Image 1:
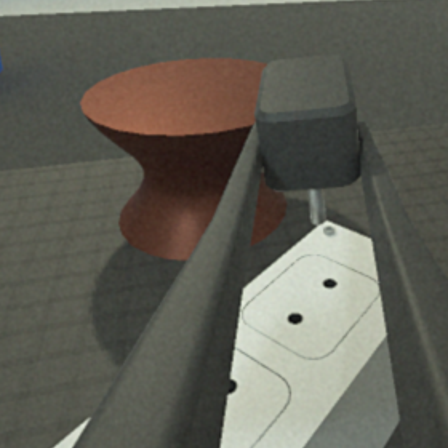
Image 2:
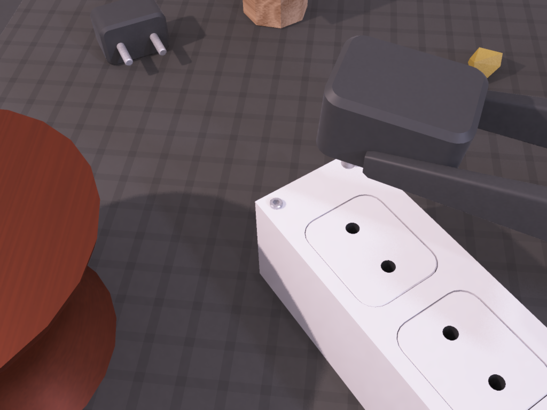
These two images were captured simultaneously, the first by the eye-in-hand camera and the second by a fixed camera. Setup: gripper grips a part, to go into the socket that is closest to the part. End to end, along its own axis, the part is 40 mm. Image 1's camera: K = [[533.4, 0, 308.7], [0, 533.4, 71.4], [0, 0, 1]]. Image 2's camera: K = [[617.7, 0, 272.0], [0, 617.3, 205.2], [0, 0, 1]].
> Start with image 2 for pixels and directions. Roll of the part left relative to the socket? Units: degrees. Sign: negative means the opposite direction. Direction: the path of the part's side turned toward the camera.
-35.6
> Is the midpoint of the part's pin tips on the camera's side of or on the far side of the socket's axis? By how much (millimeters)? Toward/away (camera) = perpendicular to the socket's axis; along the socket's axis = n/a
1.5 mm to the far side
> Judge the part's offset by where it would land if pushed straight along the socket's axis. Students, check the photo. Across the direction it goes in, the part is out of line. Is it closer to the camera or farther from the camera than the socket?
Farther
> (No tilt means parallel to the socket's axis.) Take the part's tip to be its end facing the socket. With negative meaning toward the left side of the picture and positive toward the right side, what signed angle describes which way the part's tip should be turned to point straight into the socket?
+4.8°
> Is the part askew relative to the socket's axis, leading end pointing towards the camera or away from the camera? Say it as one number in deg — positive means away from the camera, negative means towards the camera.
6.5
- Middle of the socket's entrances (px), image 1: (313, 300)
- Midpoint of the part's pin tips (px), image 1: (318, 200)
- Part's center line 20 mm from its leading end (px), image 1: (311, 143)
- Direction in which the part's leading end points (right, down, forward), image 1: [0.10, 0.91, 0.40]
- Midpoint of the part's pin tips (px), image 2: (378, 174)
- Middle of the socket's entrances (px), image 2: (370, 246)
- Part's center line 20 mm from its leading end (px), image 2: (392, 132)
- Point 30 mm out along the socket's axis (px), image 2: (380, 190)
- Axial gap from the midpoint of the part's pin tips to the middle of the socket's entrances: 35.3 mm
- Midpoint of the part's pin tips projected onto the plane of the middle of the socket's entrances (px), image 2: (366, 242)
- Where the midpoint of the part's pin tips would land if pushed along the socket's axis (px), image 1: (317, 296)
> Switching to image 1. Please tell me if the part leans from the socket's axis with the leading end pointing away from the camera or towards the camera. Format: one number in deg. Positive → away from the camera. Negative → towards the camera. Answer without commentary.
5.7
